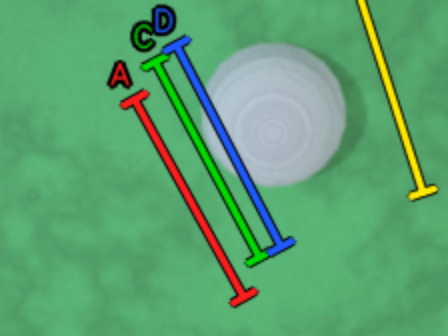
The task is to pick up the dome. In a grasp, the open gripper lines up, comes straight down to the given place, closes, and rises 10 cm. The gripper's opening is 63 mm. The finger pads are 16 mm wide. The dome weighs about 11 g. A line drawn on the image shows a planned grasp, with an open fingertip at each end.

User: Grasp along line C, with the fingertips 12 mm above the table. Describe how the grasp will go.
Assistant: It slips out as the fingers close.
